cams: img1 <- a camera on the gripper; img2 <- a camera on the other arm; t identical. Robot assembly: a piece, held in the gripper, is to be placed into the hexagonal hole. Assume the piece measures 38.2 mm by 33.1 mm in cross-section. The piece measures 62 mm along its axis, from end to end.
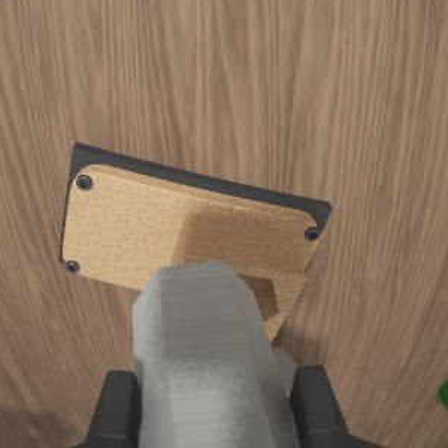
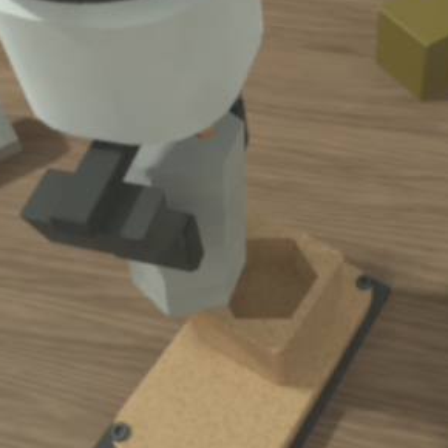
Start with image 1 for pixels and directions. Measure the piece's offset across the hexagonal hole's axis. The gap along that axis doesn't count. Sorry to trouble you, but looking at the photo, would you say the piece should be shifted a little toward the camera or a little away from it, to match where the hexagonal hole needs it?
away
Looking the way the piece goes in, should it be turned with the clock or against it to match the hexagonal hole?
With it
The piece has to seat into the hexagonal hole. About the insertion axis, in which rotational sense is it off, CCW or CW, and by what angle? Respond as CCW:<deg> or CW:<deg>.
CCW:17
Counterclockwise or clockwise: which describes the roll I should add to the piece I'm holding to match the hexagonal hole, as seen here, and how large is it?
Clockwise, 17°.
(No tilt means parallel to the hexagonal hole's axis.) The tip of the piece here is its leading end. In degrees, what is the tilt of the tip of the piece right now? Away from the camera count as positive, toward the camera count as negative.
-3°
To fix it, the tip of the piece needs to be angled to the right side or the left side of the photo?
It needs to be angled to the right side.
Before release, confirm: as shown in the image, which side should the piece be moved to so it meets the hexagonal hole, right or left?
Right
